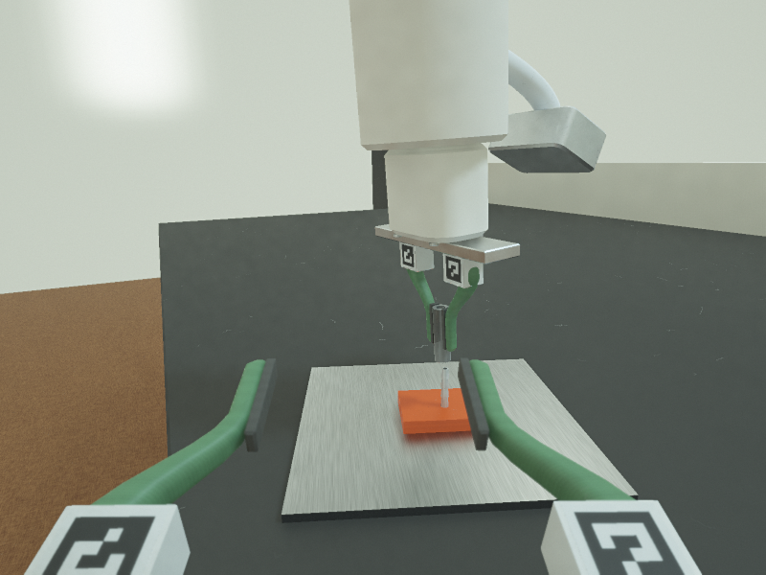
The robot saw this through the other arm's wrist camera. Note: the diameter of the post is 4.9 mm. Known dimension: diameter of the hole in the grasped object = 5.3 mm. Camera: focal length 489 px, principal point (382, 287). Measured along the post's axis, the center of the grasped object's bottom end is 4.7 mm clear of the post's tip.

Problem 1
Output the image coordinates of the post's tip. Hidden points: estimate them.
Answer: (445, 368)
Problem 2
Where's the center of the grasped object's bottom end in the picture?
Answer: (442, 360)
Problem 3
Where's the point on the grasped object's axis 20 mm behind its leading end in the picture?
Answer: (441, 328)
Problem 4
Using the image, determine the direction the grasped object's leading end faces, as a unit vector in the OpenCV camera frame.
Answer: [0.07, 0.95, 0.29]
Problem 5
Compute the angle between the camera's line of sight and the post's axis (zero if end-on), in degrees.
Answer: 66
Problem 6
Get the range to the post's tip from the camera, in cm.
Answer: 29.1 cm
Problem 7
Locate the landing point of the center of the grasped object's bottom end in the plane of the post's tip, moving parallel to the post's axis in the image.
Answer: (442, 367)
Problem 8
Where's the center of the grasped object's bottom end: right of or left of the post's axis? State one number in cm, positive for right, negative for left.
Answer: -0.13
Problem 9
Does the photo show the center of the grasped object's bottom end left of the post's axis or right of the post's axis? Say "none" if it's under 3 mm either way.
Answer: none
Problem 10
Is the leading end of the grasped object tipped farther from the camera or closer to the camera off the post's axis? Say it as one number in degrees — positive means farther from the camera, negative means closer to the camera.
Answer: 2
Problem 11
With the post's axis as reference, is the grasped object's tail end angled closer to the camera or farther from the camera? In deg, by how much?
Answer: 2° closer
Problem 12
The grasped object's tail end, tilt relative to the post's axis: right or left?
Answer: left
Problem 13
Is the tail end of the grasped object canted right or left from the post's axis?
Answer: left
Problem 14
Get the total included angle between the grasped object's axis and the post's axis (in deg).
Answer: 4
